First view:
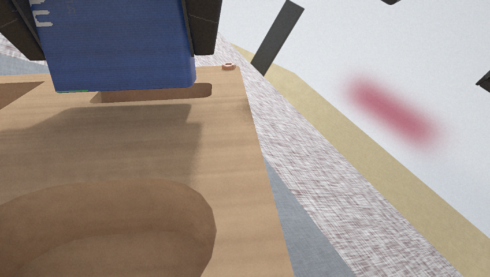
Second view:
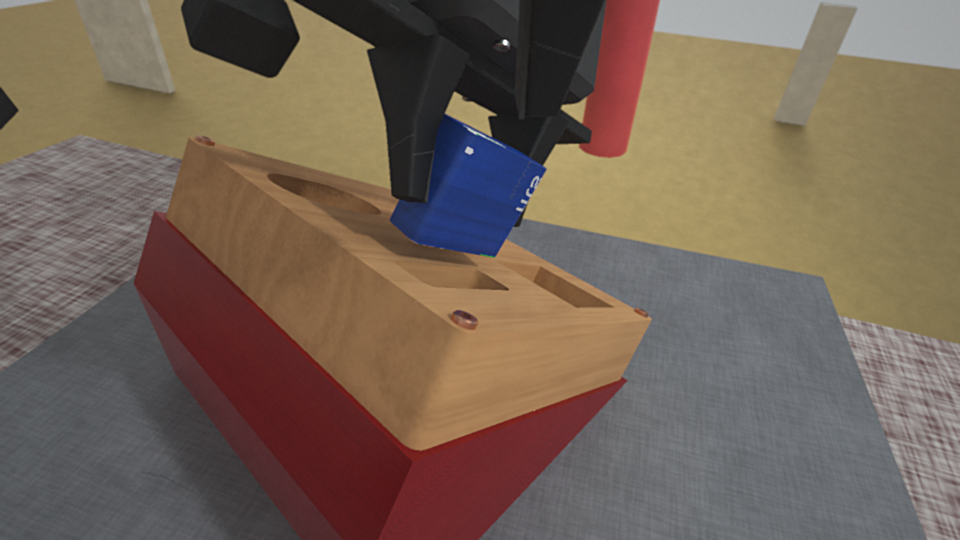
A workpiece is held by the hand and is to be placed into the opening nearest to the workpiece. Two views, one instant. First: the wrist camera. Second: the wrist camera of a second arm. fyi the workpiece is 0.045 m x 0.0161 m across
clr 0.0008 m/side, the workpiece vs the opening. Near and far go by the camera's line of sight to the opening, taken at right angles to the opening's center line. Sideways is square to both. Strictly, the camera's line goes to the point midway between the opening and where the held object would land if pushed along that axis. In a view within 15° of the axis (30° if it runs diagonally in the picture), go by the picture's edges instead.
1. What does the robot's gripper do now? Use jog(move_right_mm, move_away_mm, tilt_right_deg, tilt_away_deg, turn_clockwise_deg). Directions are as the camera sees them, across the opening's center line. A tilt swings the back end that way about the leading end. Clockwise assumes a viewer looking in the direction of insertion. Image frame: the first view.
jog(7.8, 11.6, -2, -7, -3)
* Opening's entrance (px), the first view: [154, 92]
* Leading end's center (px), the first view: [130, 85]
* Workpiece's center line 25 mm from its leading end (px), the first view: [115, 6]
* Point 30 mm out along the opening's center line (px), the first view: [138, 11]
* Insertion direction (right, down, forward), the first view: [0.02, 0.86, 0.50]
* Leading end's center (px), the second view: [446, 240]
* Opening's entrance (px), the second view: [456, 276]
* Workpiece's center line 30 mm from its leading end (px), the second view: [488, 163]
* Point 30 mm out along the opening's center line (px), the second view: [492, 192]
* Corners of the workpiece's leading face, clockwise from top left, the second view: [385, 218], [470, 237], [497, 259], [414, 243]
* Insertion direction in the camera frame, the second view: [-0.39, 0.90, 0.21]
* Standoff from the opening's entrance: 8 mm
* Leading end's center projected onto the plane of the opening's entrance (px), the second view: [437, 260]
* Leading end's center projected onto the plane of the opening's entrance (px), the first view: [135, 106]
